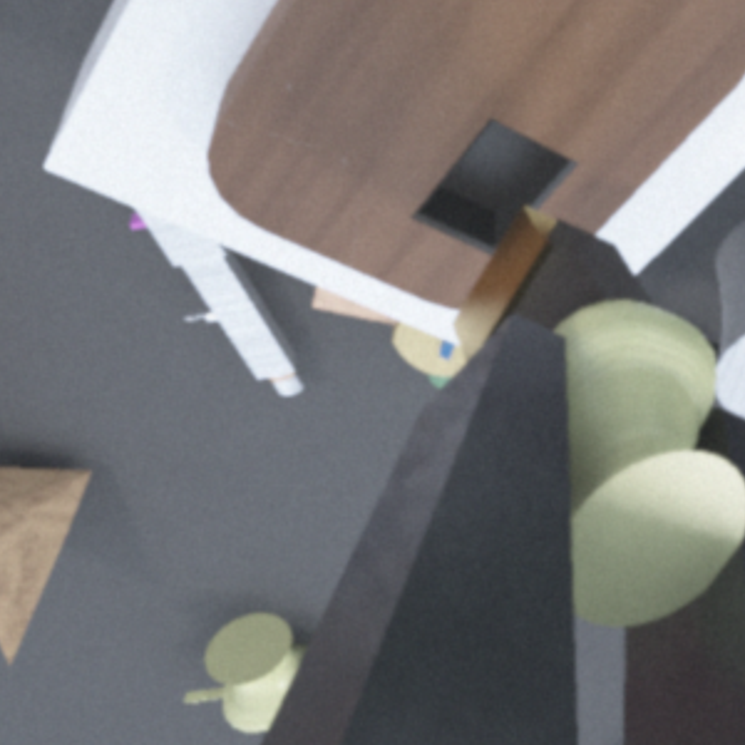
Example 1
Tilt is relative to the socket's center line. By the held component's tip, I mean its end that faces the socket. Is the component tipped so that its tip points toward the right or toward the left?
Its tip points toward the left.

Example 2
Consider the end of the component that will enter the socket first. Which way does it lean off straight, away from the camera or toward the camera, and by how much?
Away from the camera, 17°

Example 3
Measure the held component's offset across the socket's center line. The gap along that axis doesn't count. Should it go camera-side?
Yes.

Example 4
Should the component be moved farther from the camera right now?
No

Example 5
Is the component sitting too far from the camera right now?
Yes

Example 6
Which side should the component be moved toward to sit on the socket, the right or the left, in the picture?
left
